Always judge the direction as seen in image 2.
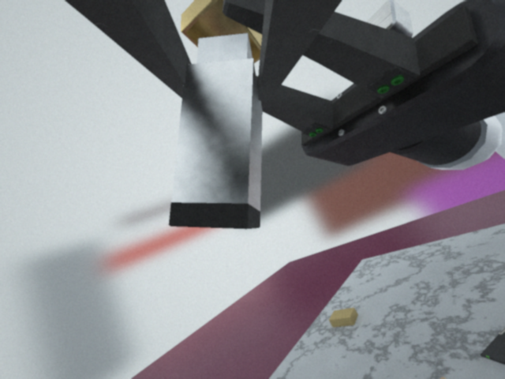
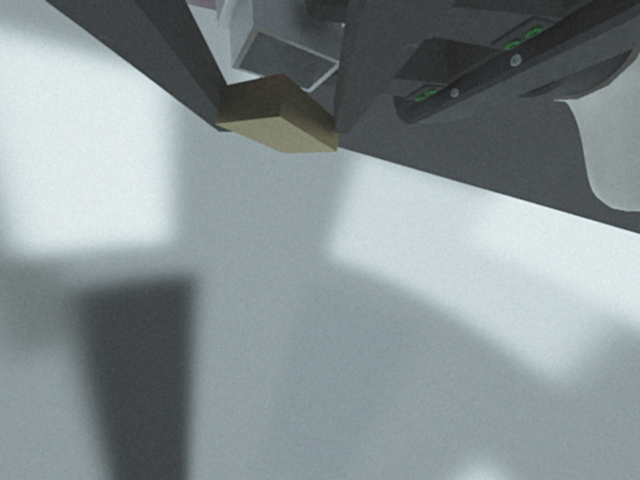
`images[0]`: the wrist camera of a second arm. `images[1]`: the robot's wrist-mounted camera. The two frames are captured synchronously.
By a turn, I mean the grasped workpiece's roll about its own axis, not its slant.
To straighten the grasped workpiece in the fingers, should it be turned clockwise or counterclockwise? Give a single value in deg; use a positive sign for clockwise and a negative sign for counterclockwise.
31
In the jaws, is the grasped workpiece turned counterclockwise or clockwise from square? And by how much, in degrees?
31 degrees counterclockwise
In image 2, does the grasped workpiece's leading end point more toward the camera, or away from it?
away
